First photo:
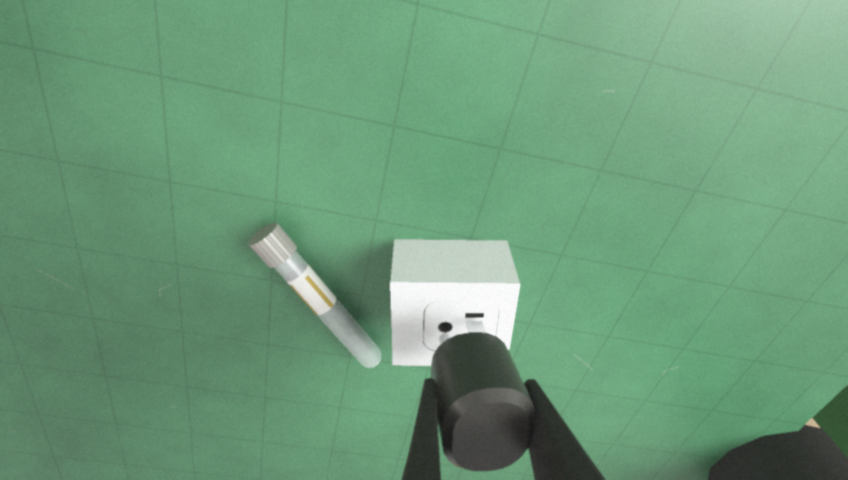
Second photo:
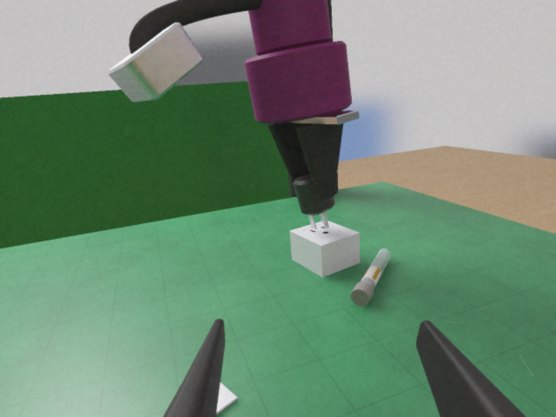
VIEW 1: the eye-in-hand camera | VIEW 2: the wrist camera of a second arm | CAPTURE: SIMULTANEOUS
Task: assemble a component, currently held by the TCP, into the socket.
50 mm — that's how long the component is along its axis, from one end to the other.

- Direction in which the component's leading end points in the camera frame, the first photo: [-0.11, -0.39, 0.91]
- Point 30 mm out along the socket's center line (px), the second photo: x=320, y=199
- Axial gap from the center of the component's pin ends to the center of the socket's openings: 4 mm
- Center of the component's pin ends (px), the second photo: x=323, y=226
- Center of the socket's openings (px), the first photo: x=460, y=327
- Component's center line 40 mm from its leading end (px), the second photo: x=312, y=186
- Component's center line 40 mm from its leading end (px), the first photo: x=483, y=413
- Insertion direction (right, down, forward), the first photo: [-0.01, -0.54, 0.84]
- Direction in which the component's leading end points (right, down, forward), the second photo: [0.26, 0.92, 0.28]
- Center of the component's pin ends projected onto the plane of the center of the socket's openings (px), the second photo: x=323, y=230

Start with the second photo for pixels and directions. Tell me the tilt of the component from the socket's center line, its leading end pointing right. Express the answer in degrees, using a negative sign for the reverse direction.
11

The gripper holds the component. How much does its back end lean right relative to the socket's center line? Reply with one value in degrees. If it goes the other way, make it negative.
-11
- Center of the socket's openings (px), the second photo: x=321, y=230
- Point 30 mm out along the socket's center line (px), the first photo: x=466, y=389
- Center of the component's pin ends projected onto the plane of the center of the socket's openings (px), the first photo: x=459, y=330
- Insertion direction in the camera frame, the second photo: [0.08, 0.95, 0.29]
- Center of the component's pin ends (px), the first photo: x=459, y=336

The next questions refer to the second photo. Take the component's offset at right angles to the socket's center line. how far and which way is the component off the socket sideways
1 mm right

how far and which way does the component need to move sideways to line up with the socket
1 mm left

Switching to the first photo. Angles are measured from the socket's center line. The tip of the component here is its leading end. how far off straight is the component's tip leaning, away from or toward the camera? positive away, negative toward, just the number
+8°
